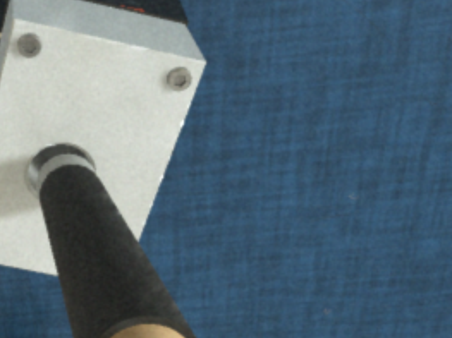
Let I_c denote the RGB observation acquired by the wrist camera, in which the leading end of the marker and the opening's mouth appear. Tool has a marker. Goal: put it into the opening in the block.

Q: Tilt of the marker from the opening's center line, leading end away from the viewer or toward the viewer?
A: away

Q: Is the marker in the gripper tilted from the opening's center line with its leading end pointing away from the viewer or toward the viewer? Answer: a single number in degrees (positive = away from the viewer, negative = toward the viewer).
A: 15

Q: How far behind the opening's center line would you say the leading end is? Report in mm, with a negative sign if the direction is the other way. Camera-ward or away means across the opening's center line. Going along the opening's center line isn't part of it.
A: -0.9

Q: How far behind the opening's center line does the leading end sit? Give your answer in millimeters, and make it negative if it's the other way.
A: -0.9

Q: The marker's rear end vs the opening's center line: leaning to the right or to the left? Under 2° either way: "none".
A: right
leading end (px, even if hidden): (66, 183)
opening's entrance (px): (60, 174)
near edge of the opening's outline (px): (56, 146)
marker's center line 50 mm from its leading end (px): (88, 235)
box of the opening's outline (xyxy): [28, 146, 91, 202]
